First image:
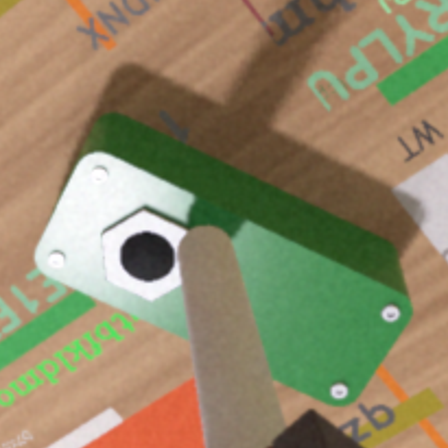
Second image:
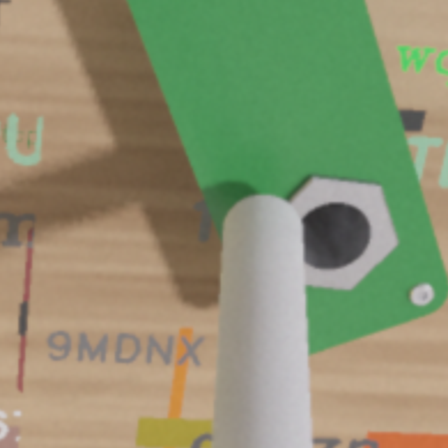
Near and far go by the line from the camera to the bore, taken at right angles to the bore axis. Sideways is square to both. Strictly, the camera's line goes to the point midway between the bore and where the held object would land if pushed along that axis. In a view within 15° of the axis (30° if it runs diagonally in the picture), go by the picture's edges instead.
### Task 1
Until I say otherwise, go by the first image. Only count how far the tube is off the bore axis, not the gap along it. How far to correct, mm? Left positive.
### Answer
13.2 mm
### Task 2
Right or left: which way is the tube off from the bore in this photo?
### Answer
It's off to the right.
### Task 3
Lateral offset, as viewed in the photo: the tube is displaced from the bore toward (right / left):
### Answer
Right
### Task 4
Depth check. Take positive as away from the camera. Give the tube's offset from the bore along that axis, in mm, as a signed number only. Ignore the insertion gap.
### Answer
-7.0
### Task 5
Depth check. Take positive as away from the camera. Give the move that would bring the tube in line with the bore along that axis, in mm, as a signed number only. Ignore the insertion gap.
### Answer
+7.0
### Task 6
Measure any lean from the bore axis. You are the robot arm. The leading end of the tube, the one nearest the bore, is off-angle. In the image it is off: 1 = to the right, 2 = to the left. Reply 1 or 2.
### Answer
2
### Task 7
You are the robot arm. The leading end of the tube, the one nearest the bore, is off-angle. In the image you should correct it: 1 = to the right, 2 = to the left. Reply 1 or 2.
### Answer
1
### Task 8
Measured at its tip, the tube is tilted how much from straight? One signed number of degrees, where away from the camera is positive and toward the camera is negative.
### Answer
+7°
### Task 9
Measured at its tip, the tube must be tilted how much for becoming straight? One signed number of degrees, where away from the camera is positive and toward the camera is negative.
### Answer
-7°
